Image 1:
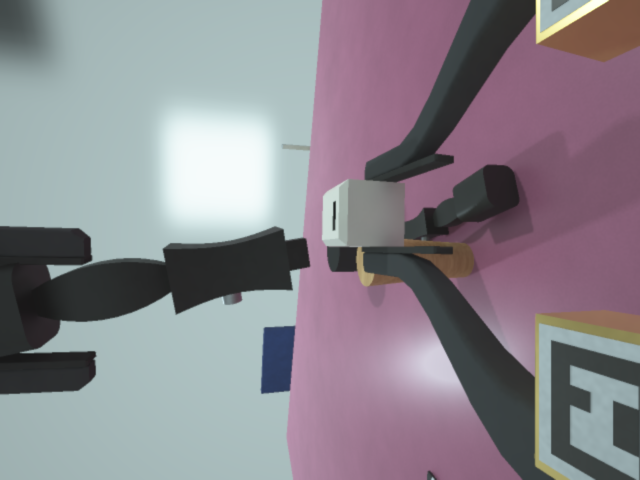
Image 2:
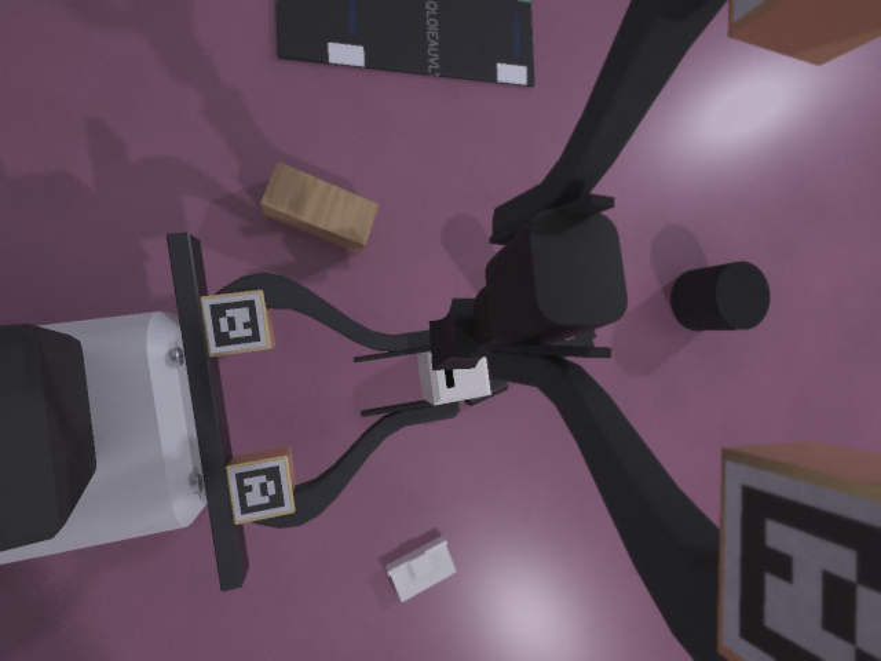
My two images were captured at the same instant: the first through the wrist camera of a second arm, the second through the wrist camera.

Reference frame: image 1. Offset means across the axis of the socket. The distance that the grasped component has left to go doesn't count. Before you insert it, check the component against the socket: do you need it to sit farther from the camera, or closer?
Farther
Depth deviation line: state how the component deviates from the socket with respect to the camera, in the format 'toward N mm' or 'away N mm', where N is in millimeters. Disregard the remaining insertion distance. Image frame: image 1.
toward 2.1 mm
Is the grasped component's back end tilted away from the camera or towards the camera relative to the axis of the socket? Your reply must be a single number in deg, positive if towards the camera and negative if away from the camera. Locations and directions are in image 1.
1
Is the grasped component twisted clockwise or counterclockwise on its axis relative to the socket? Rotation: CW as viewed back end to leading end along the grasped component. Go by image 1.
clockwise
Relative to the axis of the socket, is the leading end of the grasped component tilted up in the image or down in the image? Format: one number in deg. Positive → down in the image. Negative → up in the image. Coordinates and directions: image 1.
-11
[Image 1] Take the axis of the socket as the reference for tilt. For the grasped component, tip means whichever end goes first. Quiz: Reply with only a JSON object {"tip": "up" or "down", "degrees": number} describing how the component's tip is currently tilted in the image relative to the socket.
{"tip": "up", "degrees": 11}
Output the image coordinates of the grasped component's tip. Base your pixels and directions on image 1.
(307, 251)
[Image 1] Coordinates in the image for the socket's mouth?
(334, 215)
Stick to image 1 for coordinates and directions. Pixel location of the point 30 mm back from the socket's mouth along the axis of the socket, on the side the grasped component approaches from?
(205, 209)
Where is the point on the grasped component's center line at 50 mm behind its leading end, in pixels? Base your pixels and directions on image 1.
(63, 296)
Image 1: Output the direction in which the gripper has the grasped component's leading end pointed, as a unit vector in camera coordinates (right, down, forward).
[0.95, -0.17, 0.25]
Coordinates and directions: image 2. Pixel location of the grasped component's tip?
(446, 347)
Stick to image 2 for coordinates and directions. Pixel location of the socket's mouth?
(449, 375)
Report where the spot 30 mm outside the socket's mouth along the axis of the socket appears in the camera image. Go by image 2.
(486, 387)
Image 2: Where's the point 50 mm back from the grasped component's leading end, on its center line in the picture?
(515, 305)
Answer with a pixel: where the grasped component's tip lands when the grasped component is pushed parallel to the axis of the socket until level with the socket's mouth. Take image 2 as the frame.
(440, 347)
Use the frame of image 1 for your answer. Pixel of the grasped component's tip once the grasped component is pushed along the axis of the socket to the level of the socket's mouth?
(335, 252)
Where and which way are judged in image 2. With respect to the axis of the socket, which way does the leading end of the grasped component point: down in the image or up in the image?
down
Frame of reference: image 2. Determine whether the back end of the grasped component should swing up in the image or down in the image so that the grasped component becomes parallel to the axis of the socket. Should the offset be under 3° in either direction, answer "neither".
down
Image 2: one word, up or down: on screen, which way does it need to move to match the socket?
down
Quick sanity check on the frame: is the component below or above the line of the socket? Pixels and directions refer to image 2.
Above
